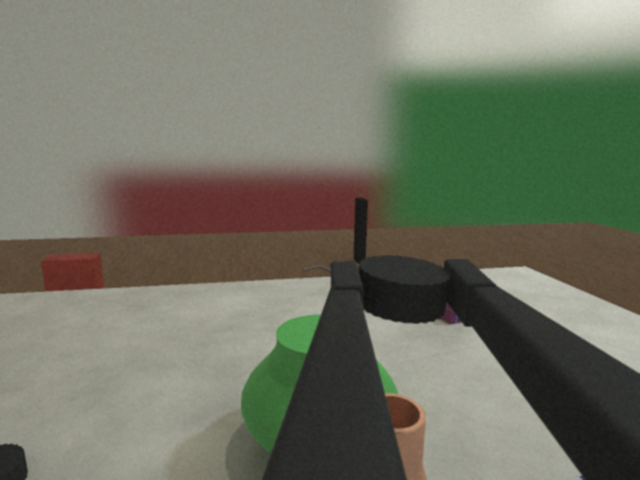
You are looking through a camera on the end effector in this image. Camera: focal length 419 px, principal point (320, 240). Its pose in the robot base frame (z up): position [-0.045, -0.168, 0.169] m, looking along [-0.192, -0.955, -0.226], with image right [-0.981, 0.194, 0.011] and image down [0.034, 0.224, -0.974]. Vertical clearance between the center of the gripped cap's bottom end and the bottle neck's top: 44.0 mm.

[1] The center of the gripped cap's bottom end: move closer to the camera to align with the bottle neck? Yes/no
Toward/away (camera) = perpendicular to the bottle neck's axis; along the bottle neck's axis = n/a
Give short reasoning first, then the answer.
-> Lower end at (399, 303), bottle neck at (393, 411)
Gap along the axis ≈ 44.0 mm
Pushed straight on, it lands at (392, 420)
Its miss has a component of 9.0 px closer to the camera
Scale that way ≈ 1.72 px/mm
Offset = 9.0 / 1.72 = 5.2 mm
Final answer: No
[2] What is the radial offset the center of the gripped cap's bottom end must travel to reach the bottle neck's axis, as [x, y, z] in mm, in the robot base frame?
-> [-2.0, -4.8, 0.0]
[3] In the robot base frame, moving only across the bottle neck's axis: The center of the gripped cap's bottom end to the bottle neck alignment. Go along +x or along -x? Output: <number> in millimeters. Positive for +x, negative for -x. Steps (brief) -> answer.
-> Move right ≈ 0.0 mm, along [-0.92, 0.39, 0.00]
Move farther from the camera ≈ 5.2 mm, along [-0.39, -0.92, 0.00]
x: 0.0 × -0.92 + 5.2 × -0.39 = -2.0 mm
Final answer: -2.0
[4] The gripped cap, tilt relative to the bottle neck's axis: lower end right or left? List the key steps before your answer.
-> Lower end at (399, 303)
10 mm back along its center line: (403, 275)
If it were straight, that would be at (401, 275)
The difference has a component of 2.0 px right
At about 3.13 px/mm, that's 2.0 / 3.13 = 0.6 mm
Its top leans asin(0.6 / 10) = 3° that way, so its lower end points left
Final answer: Left
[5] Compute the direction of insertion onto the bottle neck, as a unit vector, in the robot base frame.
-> [0.00, 0.00, -1.00]
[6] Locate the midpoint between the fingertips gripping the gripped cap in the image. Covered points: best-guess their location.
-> (399, 278)
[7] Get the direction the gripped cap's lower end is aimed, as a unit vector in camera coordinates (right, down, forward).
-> [-0.07, 0.96, 0.26]
